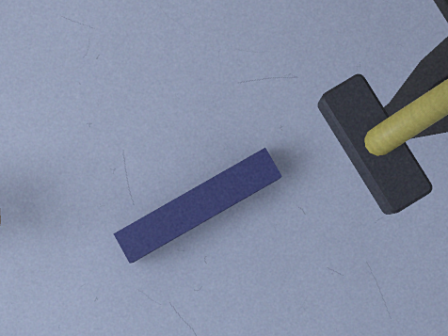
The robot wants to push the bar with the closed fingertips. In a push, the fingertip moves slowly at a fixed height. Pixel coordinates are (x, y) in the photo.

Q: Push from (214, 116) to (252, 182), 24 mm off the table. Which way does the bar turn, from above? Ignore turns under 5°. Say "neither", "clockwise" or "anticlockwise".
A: clockwise

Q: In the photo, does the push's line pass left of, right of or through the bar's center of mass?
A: Right of it

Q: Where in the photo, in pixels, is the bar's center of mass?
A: (198, 205)

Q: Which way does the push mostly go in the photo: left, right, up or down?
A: down
